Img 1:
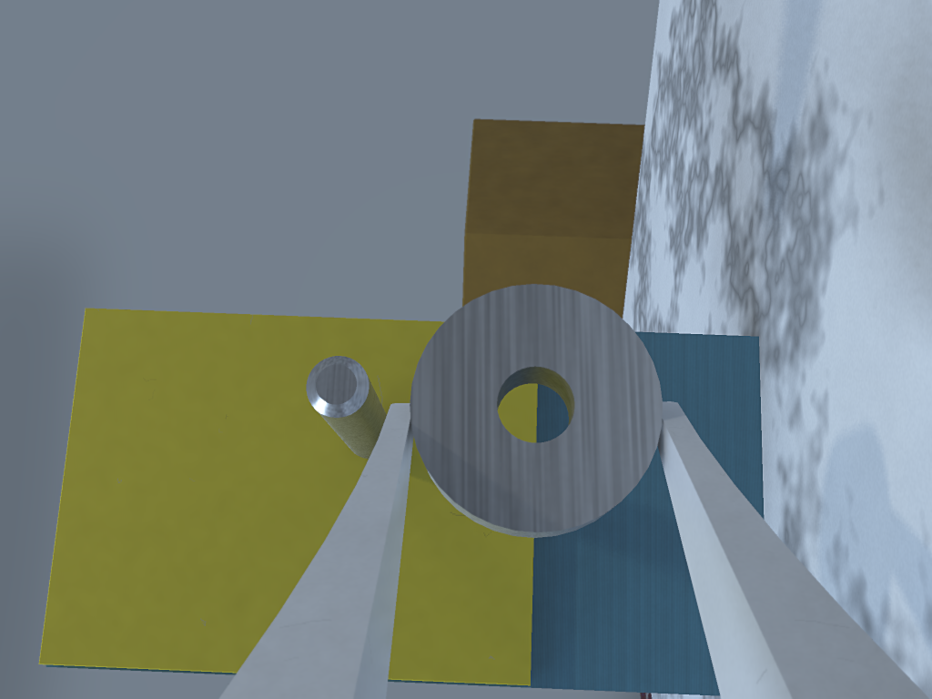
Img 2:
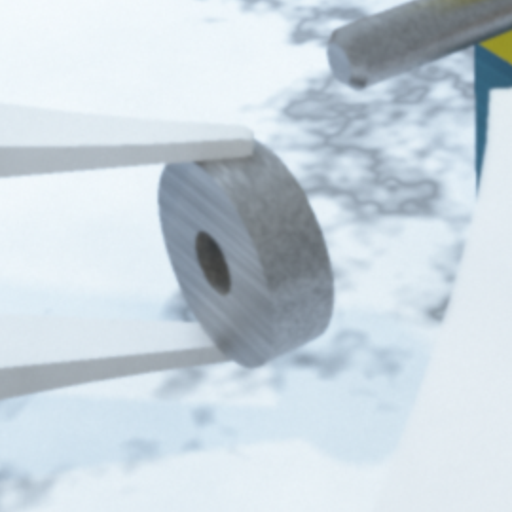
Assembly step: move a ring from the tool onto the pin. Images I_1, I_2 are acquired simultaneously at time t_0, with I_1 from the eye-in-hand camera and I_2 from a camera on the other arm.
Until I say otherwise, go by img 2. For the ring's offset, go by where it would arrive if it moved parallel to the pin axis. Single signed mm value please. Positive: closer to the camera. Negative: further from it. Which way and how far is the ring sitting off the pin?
-26.2
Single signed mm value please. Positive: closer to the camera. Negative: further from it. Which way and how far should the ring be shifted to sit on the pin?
26.2
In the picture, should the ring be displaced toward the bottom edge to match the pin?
No
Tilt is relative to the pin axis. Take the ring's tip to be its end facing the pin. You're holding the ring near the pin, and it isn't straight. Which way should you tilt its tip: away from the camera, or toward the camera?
toward
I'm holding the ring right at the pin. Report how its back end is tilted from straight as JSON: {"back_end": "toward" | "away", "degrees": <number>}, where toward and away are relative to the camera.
{"back_end": "toward", "degrees": 2}
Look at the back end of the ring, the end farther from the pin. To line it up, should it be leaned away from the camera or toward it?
Away
